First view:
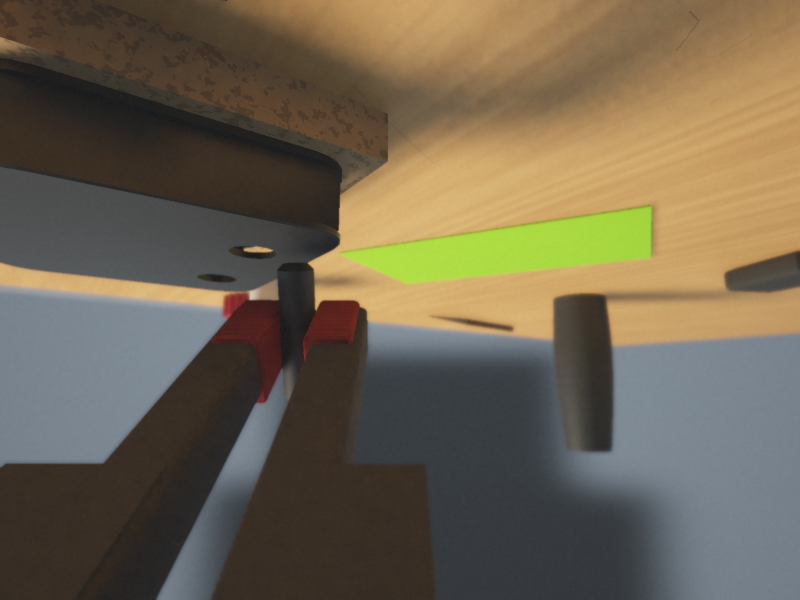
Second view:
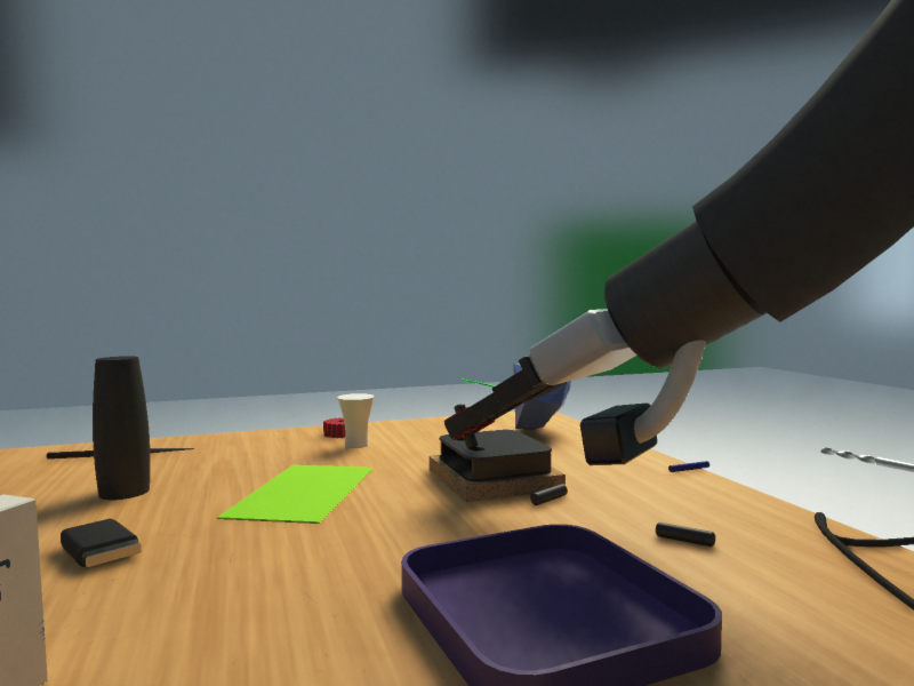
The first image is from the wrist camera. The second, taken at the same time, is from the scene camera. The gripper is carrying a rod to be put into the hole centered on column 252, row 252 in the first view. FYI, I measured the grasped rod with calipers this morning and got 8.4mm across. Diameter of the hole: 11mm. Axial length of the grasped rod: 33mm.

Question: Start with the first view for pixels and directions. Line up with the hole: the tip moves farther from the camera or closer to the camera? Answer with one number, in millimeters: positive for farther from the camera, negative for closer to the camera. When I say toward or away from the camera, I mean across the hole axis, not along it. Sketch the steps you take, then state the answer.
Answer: The first view: tip at (295, 263), hole at (252, 252)
The second view: tip at (473, 447), hole at (477, 449)
Let g be the gap along the axis, d the offset away from the first view's camera, and s the offset to the right in the first view
s ≈ 9.7 mm
In the first view it looks 1.7 mm out along the axis: 0.96 g + 0.26 d - 0.01 s = 1.7
In the second view it looks -3.1 mm across the axis (right is positive): -0.65 d - 0.76 s = -3.1
Solving: g = 3.7 mm, d = -6.6 mm
Final answer: +6.6
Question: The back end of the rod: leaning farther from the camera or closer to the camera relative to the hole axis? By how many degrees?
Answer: 21° farther
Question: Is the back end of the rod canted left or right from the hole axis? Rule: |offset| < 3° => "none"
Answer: Right
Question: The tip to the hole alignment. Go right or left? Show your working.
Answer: Tip at (295, 263), hole at (252, 252)
Gap along the axis ≈ 3.6 mm
Pushed straight in, it lands at (296, 248)
Its miss has a component of 42.8 px right
Scale that way ≈ 4.43 px/mm
Offset = 42.8 / 4.43 = 9.7 mm
Final answer: Left
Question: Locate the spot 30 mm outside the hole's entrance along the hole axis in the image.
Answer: (244, 380)
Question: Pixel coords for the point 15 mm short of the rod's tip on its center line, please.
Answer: (298, 327)
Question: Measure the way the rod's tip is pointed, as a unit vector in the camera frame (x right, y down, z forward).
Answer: [-0.01, -0.98, -0.19]
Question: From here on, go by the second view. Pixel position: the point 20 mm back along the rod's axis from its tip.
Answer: (464, 421)
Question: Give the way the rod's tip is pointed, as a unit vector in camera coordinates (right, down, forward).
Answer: [0.31, 0.94, -0.13]
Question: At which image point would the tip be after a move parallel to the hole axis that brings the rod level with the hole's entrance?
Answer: (473, 452)
